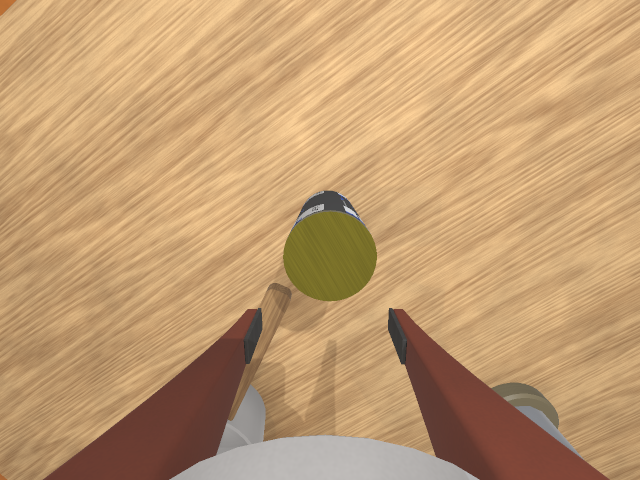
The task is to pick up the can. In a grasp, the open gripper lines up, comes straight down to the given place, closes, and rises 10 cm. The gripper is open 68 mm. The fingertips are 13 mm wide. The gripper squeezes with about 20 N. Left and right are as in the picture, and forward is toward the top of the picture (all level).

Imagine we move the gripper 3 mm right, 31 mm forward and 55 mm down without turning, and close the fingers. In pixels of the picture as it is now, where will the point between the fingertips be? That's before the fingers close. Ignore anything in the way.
(329, 237)

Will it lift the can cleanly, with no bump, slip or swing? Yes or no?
Yes
